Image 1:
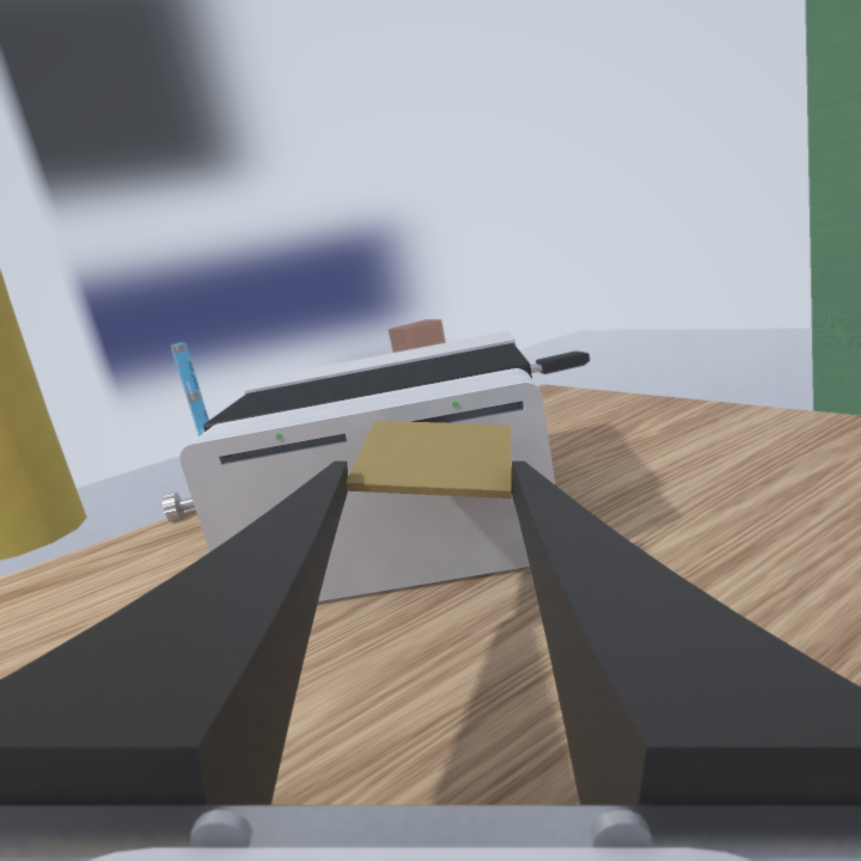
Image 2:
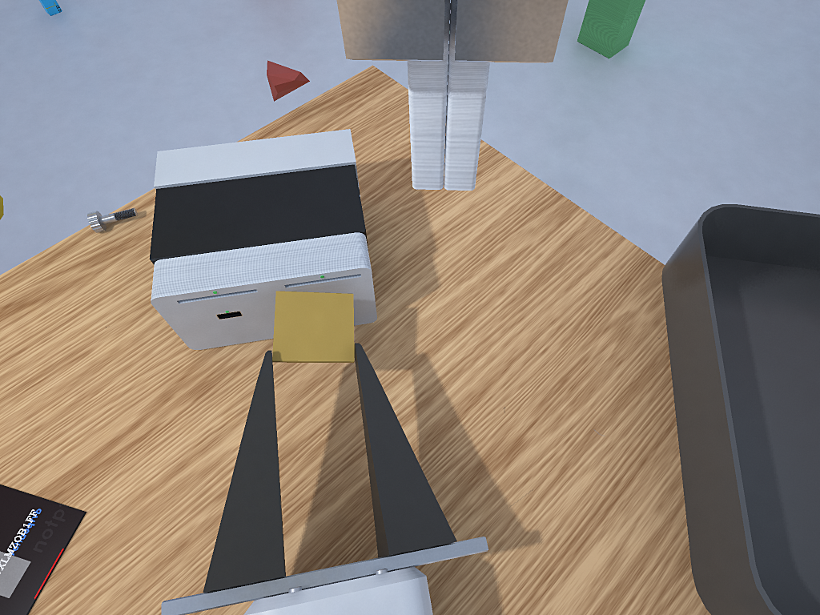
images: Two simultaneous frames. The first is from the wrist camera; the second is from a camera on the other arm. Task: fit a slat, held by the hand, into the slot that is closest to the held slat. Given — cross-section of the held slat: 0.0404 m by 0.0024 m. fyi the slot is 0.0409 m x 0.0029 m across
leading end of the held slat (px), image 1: (442, 426)
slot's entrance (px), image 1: (457, 417)
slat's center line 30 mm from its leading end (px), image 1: (431, 474)
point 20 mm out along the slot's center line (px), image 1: (459, 435)
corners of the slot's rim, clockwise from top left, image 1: (391, 424), (522, 400), (524, 409), (393, 433)
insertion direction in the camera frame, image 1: [0.01, -0.29, 0.96]
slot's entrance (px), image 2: (323, 280)
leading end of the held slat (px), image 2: (315, 293)
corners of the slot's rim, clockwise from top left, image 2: (284, 285), (360, 273), (361, 276), (285, 288)
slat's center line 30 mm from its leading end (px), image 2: (314, 346)
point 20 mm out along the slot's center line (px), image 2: (326, 312)
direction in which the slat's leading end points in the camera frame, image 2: [-0.06, -0.92, 0.39]
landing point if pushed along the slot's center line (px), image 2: (314, 282)
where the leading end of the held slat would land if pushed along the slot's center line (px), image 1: (442, 420)
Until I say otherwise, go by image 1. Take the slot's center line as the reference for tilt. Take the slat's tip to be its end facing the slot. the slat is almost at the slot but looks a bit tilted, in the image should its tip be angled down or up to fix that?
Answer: its tip should be angled down.
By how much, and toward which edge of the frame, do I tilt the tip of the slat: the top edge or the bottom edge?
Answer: 9° toward the bottom edge
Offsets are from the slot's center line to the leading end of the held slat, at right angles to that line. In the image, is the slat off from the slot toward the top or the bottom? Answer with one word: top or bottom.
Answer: bottom
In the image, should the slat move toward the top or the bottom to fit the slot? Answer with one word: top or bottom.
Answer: top
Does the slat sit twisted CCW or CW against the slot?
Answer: It sits twisted 11° CW.
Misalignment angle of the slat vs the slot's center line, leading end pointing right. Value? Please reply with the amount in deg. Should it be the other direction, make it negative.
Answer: 5
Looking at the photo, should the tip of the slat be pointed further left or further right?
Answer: It should be pointed further left.
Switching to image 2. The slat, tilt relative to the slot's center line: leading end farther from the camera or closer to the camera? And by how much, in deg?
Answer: closer, 8°
